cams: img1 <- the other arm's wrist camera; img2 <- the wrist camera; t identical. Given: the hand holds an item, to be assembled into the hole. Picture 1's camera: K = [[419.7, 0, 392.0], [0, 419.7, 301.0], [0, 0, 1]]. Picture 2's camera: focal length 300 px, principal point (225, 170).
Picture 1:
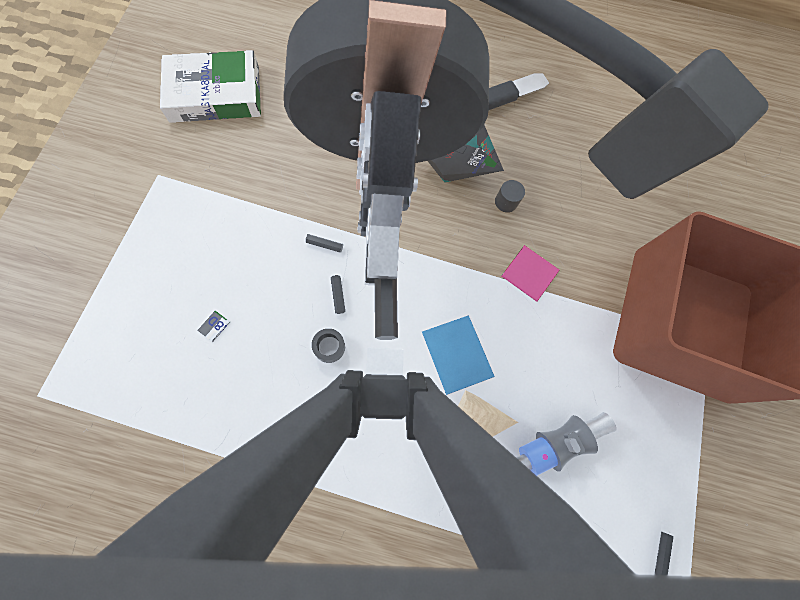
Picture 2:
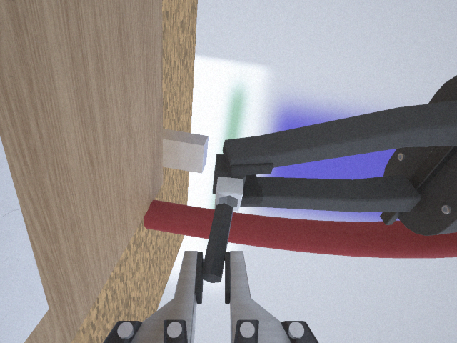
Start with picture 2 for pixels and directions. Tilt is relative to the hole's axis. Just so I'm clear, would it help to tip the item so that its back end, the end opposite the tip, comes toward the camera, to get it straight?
Yes
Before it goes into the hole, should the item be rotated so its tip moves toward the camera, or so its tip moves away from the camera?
It should be rotated so its tip moves away from the camera.
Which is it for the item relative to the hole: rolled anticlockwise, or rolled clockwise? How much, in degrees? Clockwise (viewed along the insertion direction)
6° anticlockwise
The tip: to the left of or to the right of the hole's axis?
Left
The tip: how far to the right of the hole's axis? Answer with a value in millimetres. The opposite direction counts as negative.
-1.6
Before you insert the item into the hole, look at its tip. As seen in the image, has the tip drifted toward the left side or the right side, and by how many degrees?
The right side, 7 degrees
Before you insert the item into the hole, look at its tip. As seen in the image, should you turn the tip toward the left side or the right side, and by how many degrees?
The left side, 7 degrees
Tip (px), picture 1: (386, 338)
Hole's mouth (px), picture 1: (385, 348)
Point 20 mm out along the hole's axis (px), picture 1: (387, 294)
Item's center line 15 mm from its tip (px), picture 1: (385, 298)
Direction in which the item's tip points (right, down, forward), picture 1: [0.02, 0.96, -0.27]
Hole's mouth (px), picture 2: (228, 202)
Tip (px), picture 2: (224, 208)
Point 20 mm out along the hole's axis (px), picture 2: (227, 241)
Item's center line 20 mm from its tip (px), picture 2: (216, 250)
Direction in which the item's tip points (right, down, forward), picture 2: [0.15, -0.73, 0.67]
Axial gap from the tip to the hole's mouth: 4.0 mm
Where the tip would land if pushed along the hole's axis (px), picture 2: (224, 201)
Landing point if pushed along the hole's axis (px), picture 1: (386, 348)
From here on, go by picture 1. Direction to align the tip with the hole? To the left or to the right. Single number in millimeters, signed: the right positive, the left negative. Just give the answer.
-0.1
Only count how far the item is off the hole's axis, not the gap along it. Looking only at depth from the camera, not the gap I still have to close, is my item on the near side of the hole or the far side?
It's on the far side.
